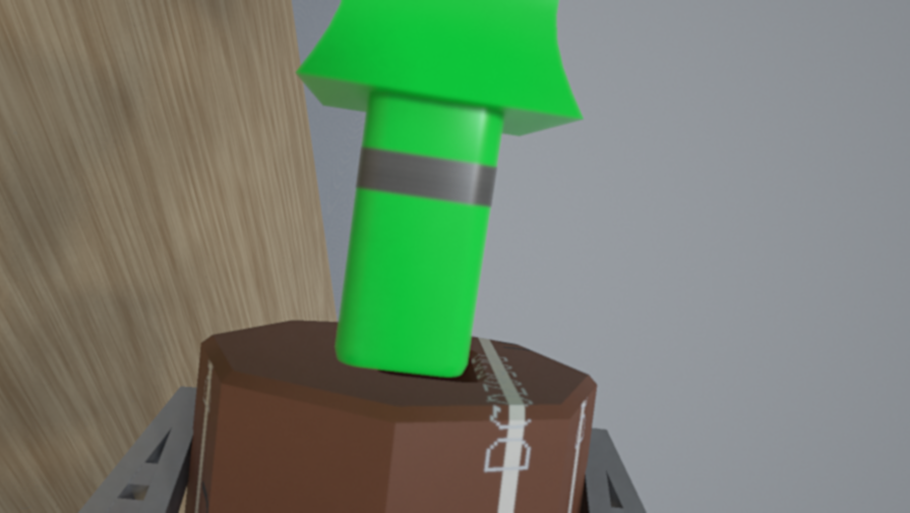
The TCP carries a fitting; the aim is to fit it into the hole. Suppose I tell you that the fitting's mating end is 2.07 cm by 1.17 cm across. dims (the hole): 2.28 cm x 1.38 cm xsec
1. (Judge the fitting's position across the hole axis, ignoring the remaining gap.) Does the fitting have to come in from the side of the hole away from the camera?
No

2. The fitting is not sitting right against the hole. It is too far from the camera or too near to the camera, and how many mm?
Too near to the camera, by 32.0 mm.

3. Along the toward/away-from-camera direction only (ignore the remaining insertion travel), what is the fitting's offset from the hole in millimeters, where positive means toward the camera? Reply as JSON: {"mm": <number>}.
{"mm": 32.0}

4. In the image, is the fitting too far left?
Yes

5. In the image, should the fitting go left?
No

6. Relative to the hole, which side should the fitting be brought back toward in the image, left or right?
Right

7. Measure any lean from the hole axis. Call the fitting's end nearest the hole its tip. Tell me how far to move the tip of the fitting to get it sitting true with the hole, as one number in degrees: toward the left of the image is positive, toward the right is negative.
-2°

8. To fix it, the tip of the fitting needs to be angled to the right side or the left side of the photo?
It needs to be angled to the right side.

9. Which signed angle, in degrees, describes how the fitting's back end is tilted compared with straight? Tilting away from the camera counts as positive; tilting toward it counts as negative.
-2°

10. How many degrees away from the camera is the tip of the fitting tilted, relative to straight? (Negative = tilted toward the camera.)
2°
